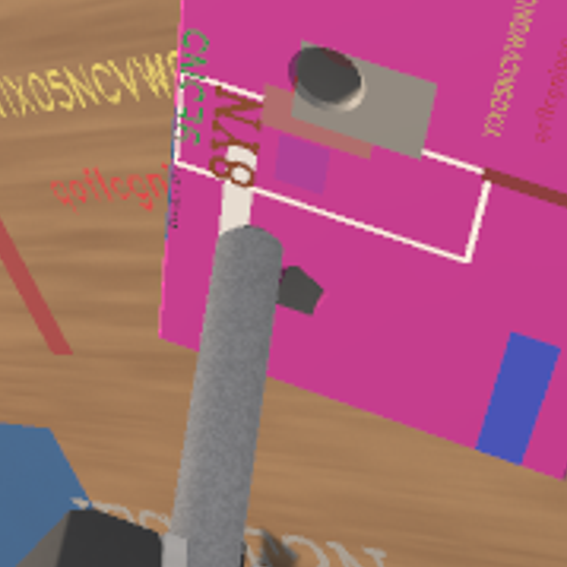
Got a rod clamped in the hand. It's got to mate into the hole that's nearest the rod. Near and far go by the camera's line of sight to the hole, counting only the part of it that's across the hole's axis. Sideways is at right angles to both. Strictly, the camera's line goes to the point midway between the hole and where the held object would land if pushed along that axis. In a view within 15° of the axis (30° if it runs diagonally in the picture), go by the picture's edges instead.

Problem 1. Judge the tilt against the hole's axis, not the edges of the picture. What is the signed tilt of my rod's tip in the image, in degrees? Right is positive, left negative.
-15.9°

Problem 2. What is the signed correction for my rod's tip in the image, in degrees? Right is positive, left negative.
15.9°

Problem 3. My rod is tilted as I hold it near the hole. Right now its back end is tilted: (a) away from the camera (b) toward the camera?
a

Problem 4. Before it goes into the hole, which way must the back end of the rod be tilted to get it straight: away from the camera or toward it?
The back end must be tilted 3.7° toward the camera.

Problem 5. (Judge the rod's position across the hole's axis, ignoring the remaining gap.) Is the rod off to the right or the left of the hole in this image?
The right
